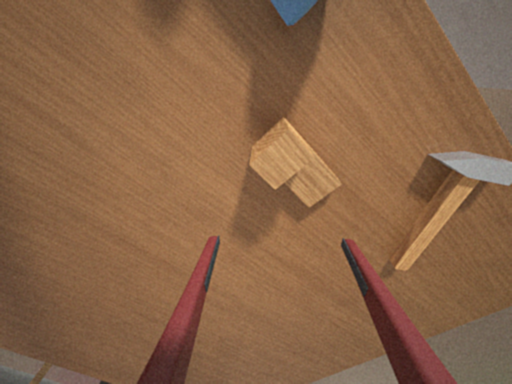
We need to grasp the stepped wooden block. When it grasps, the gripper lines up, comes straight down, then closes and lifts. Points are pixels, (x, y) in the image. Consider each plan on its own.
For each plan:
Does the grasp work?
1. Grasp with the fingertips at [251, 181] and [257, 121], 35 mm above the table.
No
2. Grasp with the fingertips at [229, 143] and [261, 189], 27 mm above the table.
No
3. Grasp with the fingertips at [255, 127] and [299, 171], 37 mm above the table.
Yes
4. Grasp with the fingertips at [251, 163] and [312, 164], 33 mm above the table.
No
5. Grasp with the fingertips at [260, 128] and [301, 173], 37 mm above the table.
Yes
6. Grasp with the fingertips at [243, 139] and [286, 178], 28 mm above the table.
Yes
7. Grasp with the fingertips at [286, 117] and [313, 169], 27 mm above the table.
Yes
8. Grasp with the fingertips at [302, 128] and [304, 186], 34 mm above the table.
No
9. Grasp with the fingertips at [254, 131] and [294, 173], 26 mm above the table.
Yes
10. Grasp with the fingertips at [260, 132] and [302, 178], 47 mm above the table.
Yes
